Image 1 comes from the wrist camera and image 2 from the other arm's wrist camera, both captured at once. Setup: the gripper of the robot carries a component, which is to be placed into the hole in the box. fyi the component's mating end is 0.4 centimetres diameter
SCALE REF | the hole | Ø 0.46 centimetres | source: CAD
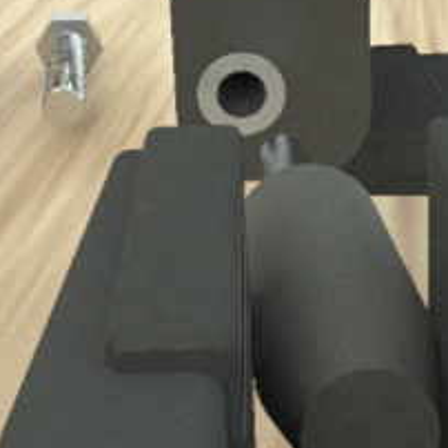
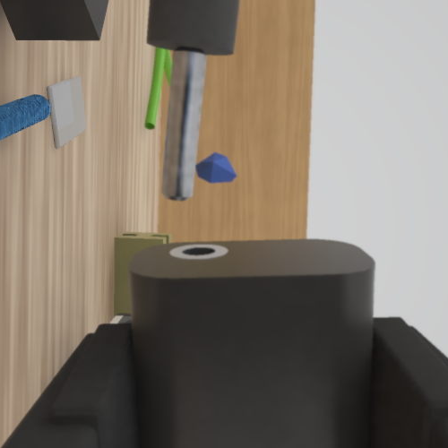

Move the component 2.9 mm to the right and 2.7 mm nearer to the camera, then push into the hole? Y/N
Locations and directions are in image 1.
No. That move goes the wrong way. Tilt the component's tail end 3° to the left and 8° further from the camera, pivoting on its leading end. Move the component 2.9 mm to the left and 2.7 mm nearer to the camera. Then guide it straight in.
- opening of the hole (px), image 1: (241, 94)
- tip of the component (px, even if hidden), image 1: (282, 156)
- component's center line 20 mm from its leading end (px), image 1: (311, 247)
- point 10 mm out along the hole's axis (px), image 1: (245, 142)
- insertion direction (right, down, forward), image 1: [-0.02, -0.25, 0.97]
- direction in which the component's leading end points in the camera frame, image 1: [-0.05, -0.11, 0.99]
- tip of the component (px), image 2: (176, 198)
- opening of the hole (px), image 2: (198, 251)
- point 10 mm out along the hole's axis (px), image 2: (196, 177)
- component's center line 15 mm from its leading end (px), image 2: (187, 74)
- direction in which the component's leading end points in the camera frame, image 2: [-0.11, 0.97, 0.23]
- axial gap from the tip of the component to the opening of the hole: 7.7 mm
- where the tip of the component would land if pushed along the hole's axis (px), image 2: (178, 258)
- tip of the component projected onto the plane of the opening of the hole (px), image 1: (276, 118)

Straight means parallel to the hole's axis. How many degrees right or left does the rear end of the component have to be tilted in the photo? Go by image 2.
8° left.
